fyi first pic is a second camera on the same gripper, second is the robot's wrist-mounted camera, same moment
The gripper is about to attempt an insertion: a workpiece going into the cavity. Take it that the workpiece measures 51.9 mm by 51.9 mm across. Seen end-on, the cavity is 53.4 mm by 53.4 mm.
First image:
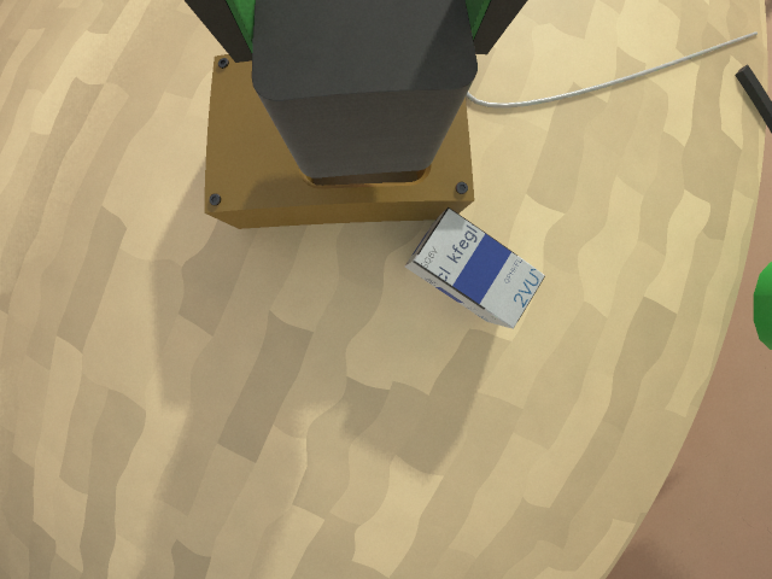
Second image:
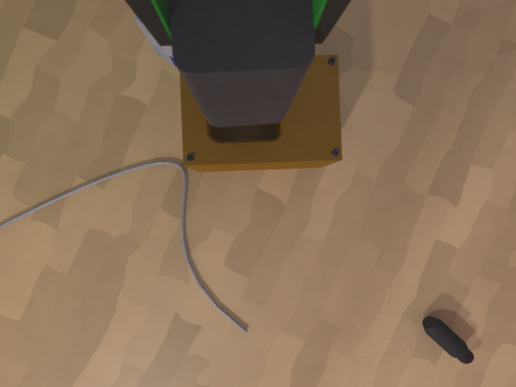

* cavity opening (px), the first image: (363, 124)
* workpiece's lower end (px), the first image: (362, 110)
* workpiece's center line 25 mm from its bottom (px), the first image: (362, 81)
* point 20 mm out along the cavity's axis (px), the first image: (363, 106)
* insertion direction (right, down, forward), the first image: [-0.04, 0.00, 1.00]
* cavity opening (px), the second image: (244, 104)
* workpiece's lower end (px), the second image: (244, 85)
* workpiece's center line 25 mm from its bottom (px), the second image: (243, 64)
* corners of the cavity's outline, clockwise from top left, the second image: (206, 68), (278, 67), (281, 138), (209, 141)
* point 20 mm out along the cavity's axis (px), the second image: (244, 92)
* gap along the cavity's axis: 23 mm
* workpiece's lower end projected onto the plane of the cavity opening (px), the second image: (244, 99)
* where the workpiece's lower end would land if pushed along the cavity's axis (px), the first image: (363, 131)
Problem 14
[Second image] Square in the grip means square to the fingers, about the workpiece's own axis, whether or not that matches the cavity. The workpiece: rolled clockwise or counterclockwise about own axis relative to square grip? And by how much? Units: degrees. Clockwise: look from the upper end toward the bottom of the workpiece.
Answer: 2° counterclockwise
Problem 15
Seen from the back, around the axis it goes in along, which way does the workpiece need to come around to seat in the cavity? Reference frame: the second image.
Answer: Clockwise
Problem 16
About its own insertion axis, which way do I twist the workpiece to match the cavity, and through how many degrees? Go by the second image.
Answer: Clockwise, through 2 degrees.
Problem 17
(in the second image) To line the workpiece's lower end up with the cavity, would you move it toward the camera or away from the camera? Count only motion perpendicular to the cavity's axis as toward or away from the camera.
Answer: toward
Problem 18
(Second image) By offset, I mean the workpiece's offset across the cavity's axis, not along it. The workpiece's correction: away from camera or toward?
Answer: Toward the camera.
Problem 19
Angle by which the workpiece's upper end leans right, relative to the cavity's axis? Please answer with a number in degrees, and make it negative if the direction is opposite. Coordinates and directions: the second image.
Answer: 0
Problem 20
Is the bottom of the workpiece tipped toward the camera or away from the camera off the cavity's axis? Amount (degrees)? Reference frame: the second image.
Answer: 0°
